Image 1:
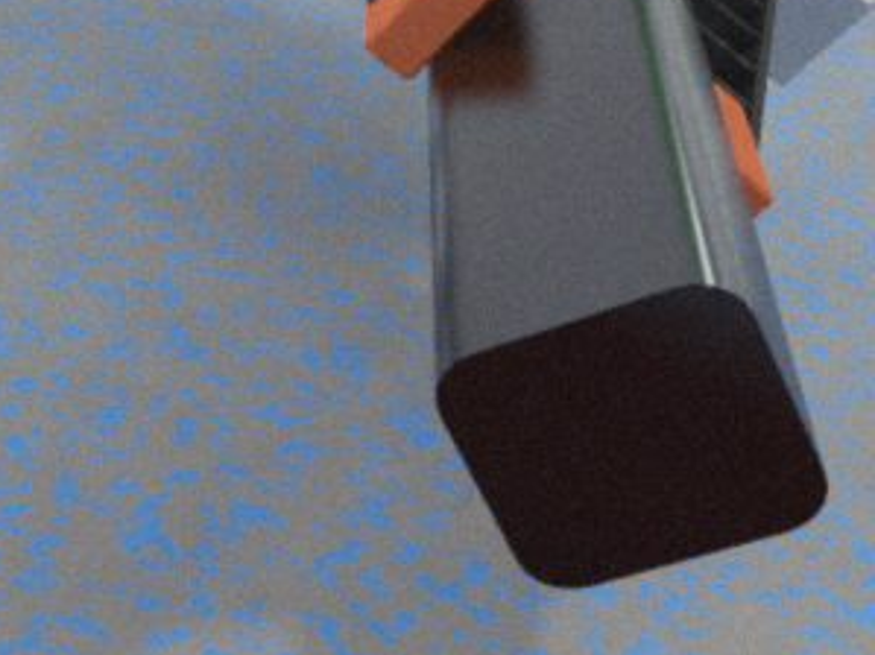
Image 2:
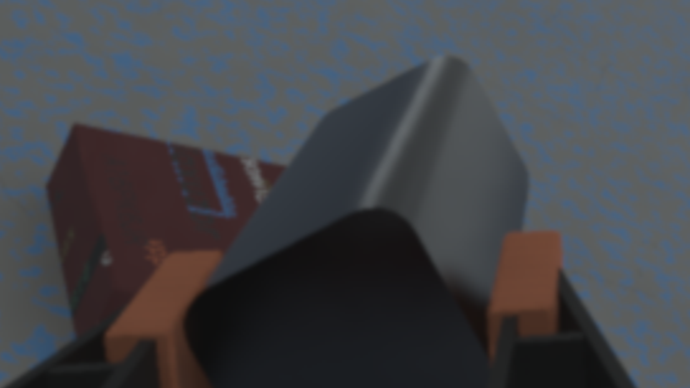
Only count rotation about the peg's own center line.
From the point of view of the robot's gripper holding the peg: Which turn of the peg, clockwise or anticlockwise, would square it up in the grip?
Clockwise
